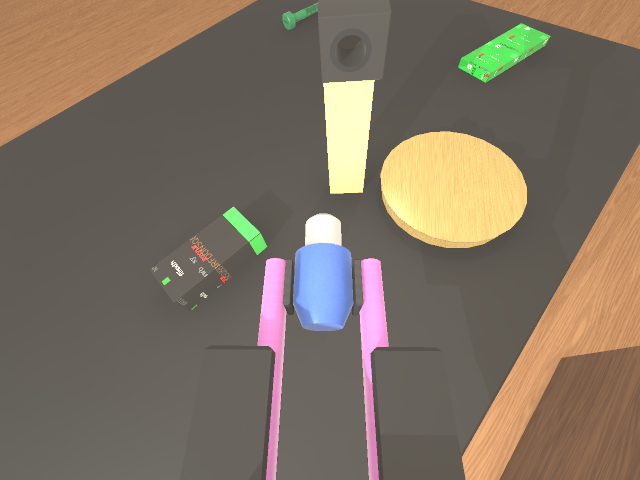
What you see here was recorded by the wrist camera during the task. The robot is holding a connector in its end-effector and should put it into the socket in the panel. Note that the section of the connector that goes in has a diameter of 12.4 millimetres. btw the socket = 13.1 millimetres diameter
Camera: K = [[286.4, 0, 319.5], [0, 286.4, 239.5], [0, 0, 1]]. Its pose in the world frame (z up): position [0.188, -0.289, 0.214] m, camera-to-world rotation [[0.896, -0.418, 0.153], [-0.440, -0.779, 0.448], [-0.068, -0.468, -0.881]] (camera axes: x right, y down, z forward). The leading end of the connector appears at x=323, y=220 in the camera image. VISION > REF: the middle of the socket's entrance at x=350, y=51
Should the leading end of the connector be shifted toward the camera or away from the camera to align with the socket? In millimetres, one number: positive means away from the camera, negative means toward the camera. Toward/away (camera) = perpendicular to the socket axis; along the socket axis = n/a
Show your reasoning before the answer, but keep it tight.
Tip at x=323, y=220, socket at x=350, y=51
Gap along the axis ≈ 75.9 mm
Pushed straight in, it lands at x=323, y=85
Its miss has a component of 31.8 px away from the camera
Scale that way ≈ 2.18 px/mm
Offset = 31.8 / 2.18 = 14.6 mm
Answer: -14.6
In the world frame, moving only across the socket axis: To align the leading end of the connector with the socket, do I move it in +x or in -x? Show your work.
Move right ≈ 12.6 mm, along [0.89, -0.45, 0.01]
Move away from the camera ≈ -14.6 mm, along [0.01, -0.01, -1.00]
x: 12.6 × 0.89 + -14.6 × 0.01 = 11.1 mm
Answer: +x
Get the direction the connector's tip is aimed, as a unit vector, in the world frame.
[0.45, 0.89, 0.00]
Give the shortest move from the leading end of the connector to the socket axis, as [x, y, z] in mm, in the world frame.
[11.1, -5.6, 14.8]
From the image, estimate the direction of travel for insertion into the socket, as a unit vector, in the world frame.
[0.45, 0.89, 0.00]
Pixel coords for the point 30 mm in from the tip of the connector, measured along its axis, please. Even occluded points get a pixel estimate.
x=323, y=303
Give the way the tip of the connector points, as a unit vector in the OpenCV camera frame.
[0.01, -0.88, 0.47]
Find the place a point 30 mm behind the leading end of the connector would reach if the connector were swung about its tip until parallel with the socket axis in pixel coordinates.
x=323, y=303
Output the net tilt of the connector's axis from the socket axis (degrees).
0°
